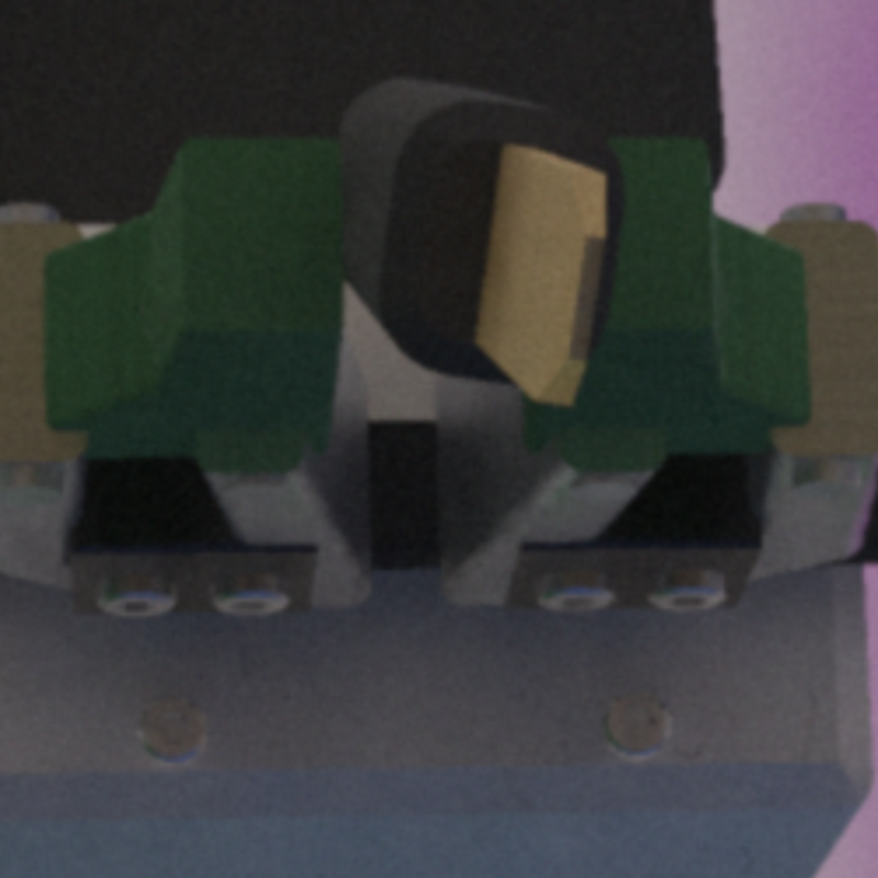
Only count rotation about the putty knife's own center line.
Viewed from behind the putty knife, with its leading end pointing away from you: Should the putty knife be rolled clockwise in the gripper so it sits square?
yes

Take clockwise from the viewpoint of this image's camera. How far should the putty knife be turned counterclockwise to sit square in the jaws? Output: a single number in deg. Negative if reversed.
+8

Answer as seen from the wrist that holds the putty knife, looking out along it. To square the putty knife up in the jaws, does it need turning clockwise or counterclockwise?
clockwise
